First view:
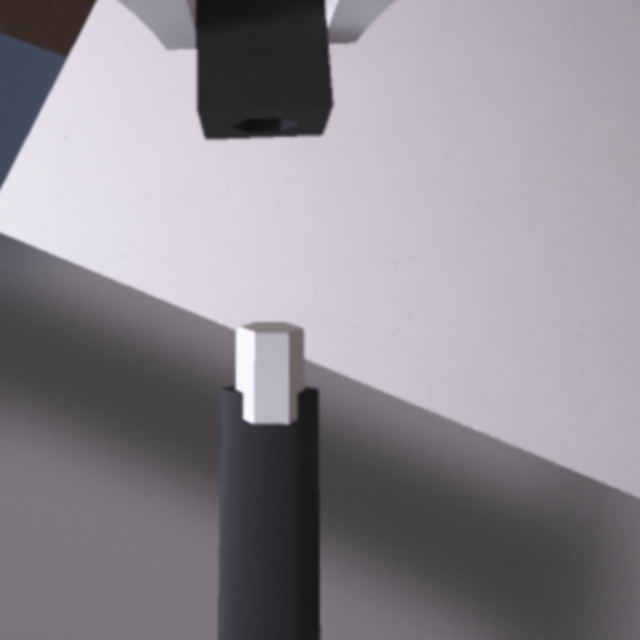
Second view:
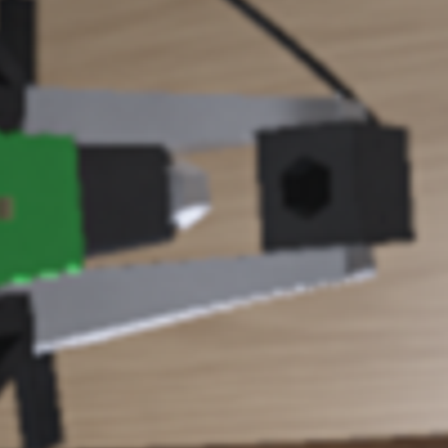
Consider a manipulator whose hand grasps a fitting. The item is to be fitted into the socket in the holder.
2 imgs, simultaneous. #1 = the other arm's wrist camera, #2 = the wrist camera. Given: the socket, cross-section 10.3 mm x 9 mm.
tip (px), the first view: x=270, y=327
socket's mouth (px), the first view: x=264, y=125
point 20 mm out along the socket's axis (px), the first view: x=270, y=263
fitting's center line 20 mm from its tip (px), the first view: x=269, y=496
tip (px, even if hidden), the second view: x=184, y=192
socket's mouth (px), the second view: x=306, y=187
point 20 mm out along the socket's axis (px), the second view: x=245, y=185
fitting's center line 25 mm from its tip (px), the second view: x=112, y=198
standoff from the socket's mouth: 28.3 mm
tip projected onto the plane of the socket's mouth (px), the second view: x=276, y=193
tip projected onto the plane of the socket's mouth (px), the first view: x=261, y=117
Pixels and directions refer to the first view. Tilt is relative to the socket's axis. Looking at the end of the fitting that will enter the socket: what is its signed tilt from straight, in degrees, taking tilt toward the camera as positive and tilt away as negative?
10°
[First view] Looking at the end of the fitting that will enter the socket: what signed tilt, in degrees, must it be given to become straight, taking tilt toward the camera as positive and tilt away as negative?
-10°
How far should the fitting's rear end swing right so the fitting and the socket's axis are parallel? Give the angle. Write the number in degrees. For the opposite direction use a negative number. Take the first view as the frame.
+3
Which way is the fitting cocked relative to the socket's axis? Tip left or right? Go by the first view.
right
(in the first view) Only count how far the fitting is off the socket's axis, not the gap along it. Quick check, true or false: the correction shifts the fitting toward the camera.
False
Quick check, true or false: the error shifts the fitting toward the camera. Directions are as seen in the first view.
True
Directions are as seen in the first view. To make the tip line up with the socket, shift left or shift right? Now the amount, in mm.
0.4 mm right
